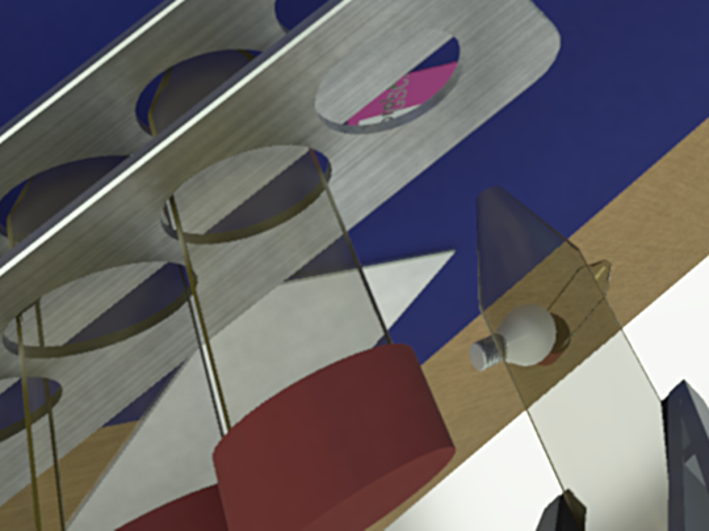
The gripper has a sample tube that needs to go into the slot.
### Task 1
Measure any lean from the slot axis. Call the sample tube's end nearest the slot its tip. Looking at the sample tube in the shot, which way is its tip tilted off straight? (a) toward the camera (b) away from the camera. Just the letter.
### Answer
a
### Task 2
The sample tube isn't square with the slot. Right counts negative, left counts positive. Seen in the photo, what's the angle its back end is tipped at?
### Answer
2°
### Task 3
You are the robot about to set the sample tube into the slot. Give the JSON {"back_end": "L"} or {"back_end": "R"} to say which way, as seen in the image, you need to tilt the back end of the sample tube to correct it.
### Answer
{"back_end": "R"}
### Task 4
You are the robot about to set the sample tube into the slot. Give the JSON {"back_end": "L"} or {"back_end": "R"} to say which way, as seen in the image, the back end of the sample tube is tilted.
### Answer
{"back_end": "L"}
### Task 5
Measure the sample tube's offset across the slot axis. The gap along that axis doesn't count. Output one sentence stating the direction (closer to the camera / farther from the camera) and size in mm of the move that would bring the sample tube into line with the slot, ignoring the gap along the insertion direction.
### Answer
Move it 35.4 mm closer to the camera.
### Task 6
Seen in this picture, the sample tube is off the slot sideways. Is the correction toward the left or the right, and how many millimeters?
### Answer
Toward the left, 5.0 mm
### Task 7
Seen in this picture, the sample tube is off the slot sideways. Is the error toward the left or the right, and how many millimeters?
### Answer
Toward the right, 5.0 mm
